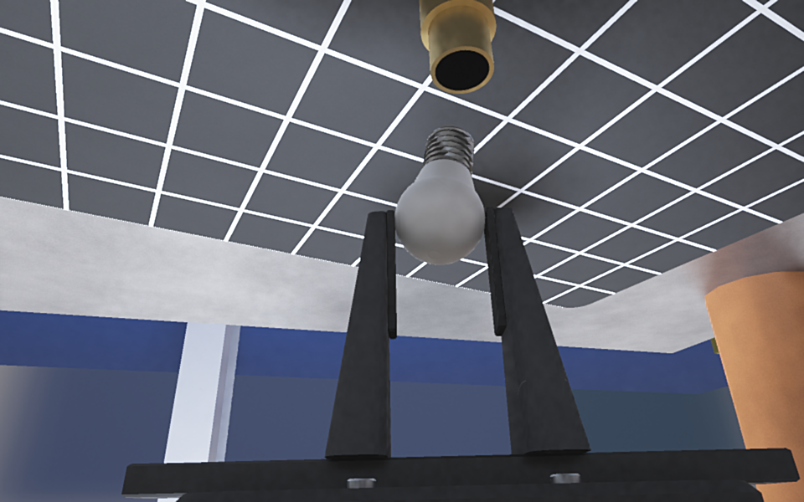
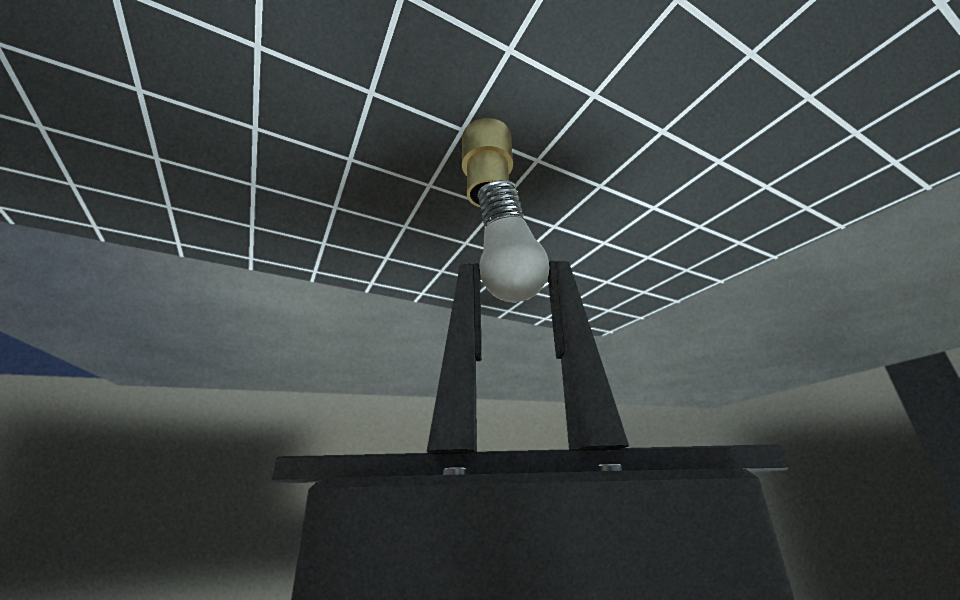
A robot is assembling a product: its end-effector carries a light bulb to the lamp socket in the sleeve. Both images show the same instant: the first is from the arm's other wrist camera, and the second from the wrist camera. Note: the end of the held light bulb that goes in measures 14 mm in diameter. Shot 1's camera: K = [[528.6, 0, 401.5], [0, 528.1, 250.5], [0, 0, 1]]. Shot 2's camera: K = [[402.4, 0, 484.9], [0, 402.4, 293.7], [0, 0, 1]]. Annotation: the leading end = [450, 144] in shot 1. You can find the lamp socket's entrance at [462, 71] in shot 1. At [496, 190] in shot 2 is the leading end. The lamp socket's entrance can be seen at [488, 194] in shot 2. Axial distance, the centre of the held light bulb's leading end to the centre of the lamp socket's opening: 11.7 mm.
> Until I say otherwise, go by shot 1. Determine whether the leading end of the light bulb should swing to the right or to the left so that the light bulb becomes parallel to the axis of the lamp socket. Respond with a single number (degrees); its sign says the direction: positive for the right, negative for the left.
-8.2
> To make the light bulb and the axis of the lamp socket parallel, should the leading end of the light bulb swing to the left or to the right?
Left
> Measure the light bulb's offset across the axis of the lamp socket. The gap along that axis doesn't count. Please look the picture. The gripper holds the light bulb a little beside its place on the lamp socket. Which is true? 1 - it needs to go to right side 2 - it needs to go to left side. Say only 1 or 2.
1
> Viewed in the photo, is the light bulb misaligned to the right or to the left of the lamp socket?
Left
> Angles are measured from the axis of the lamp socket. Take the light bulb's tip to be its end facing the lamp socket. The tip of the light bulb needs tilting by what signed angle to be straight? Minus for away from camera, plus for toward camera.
+12.3°
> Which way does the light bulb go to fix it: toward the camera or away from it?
Toward the camera, 15.4 mm.
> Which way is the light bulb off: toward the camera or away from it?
Away from the camera, 15.4 mm.
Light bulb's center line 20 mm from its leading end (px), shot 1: [443, 194]
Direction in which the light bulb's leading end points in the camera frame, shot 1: [0.15, -0.79, 0.60]
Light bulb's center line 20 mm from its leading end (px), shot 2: [508, 243]
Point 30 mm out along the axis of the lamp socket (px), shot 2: [490, 259]
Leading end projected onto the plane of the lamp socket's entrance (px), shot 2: [495, 164]
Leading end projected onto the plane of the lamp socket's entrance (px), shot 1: [448, 112]
